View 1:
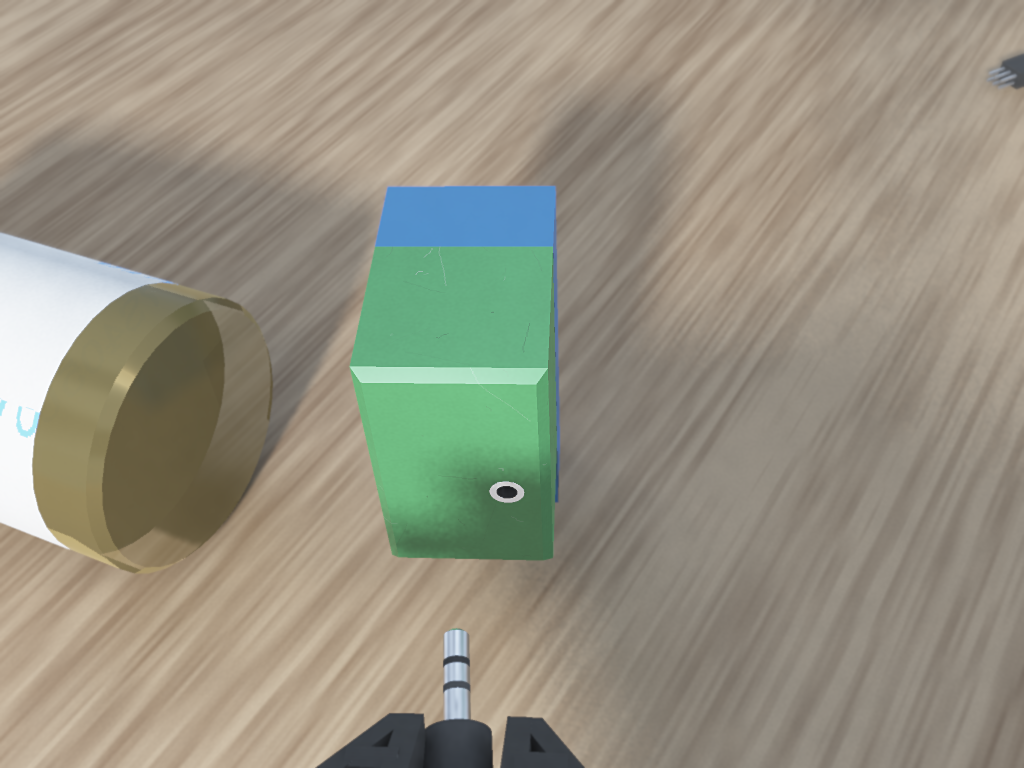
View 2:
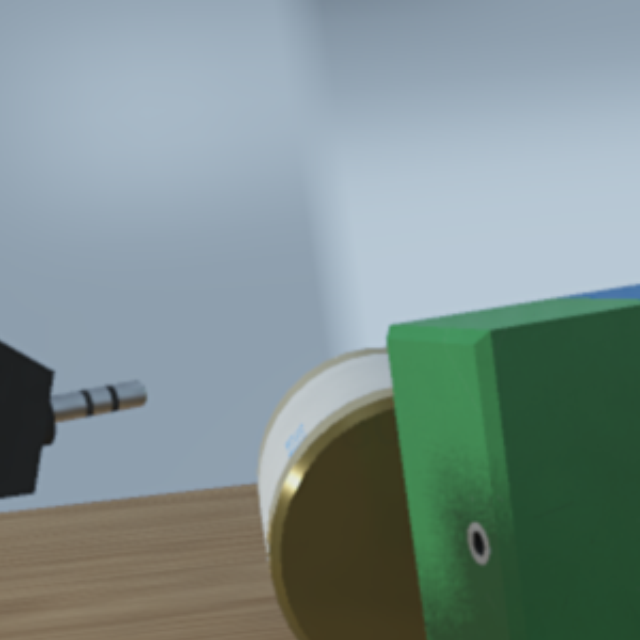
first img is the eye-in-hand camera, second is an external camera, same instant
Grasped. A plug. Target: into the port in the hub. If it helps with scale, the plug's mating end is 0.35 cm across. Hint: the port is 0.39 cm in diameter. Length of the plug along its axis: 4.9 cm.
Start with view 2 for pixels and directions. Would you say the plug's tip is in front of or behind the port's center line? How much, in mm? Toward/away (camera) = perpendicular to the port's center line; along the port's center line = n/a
2.0 mm in front
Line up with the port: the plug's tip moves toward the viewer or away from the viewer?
away
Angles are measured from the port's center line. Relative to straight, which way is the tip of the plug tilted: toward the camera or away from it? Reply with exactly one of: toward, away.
away
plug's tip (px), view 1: x=456, y=632
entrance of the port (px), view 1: x=506, y=492
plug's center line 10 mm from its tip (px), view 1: x=456, y=703
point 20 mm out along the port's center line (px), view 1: x=500, y=588
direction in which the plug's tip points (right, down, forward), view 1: [-0.04, -0.74, 0.67]
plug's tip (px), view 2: x=143, y=392
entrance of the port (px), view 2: x=478, y=543
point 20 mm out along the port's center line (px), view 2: x=355, y=571
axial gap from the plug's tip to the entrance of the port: 44.9 mm
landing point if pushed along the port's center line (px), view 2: x=444, y=341
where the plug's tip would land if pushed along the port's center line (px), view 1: x=480, y=383
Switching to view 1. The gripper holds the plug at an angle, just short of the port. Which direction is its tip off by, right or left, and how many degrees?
Left, 5.6 degrees
